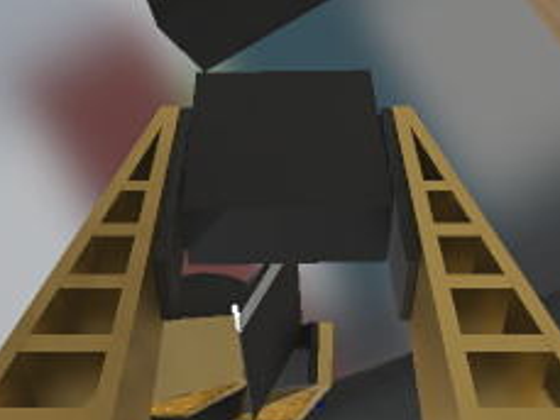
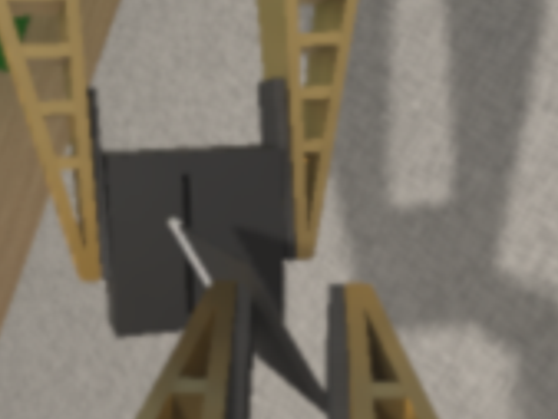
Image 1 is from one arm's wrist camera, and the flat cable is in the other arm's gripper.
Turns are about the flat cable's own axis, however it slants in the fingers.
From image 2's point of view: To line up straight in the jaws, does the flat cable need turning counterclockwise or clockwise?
Clockwise

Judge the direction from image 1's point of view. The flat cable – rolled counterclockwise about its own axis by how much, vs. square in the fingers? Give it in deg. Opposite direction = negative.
-31

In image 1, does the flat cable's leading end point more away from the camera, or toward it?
Toward

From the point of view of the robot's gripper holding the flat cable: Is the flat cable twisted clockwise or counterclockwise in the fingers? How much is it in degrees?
31° counterclockwise

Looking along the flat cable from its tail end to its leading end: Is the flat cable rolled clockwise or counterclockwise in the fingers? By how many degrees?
31° counterclockwise
